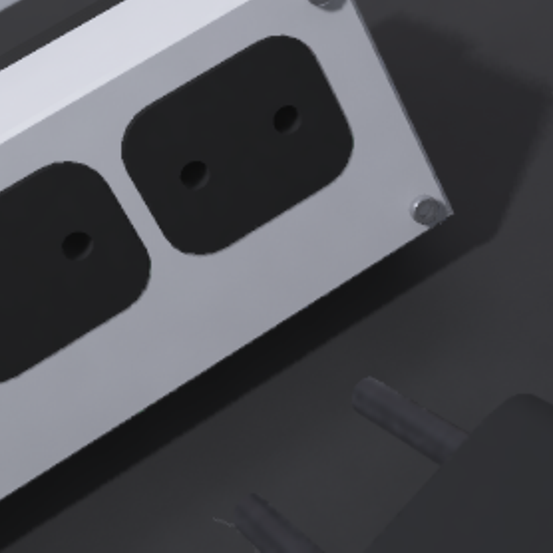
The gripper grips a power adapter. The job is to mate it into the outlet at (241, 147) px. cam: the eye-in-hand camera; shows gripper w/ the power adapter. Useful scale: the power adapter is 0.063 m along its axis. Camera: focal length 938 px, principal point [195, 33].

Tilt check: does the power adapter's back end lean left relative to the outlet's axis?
No
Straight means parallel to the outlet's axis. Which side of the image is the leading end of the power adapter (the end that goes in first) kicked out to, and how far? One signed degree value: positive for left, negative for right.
14°
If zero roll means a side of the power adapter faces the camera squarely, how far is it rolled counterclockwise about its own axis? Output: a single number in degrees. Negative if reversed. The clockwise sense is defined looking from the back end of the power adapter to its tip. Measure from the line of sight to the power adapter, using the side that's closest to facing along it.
-17
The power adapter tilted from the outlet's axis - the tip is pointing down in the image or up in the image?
Down
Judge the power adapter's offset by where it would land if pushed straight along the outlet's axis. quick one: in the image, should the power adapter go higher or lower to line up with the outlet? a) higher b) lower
a
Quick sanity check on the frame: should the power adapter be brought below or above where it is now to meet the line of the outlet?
Above
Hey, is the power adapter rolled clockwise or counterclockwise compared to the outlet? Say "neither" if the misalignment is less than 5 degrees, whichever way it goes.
neither
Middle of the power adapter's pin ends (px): [307, 450]
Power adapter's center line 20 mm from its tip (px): [427, 540]
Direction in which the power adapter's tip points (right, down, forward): [-0.48, -0.05, 0.88]
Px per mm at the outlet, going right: 5.5
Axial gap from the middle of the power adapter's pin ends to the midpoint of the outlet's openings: 59.4 mm
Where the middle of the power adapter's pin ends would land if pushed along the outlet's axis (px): [186, 244]
